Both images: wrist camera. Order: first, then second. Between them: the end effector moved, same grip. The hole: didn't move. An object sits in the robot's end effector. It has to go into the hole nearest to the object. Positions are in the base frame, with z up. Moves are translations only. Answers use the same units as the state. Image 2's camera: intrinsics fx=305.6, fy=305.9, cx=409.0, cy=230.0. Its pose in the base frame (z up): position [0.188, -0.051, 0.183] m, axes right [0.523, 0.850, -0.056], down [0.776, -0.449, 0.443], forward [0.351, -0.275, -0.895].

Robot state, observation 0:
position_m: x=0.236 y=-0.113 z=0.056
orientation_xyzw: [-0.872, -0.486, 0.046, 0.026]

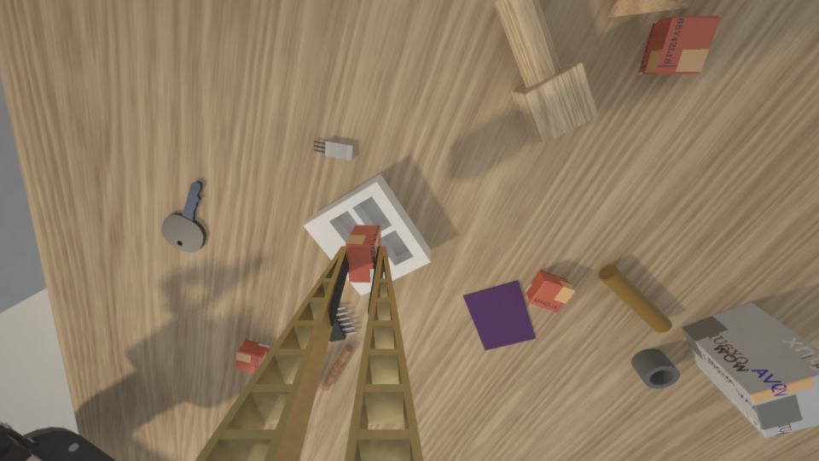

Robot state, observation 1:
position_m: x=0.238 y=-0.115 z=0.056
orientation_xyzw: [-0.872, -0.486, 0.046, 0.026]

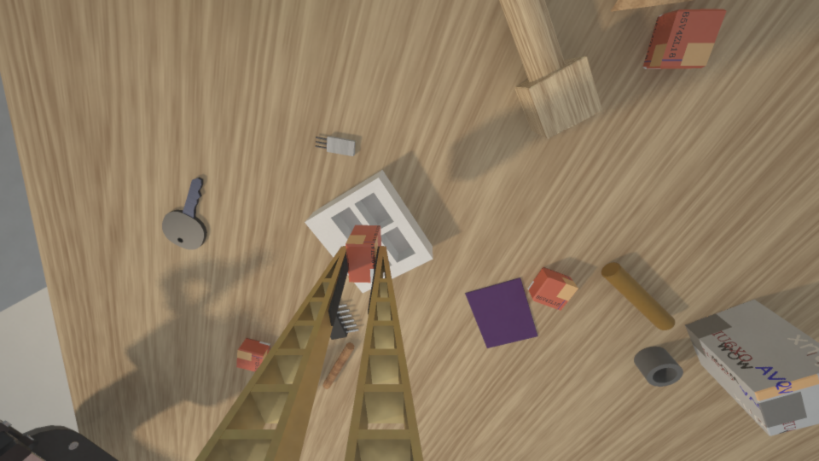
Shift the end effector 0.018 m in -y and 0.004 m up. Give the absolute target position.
x=0.238 y=-0.133 z=0.060
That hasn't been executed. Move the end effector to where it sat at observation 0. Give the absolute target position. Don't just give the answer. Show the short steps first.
Now at x=0.238 y=-0.115 z=0.056
Move by x=-0.002 y=0.002 z=0.000
x: 0.238 - 0.002 = 0.236
y: -0.115 + 0.002 = -0.113
z: 0.056 + 0.000 = 0.056
So: x=0.236 y=-0.113 z=0.056
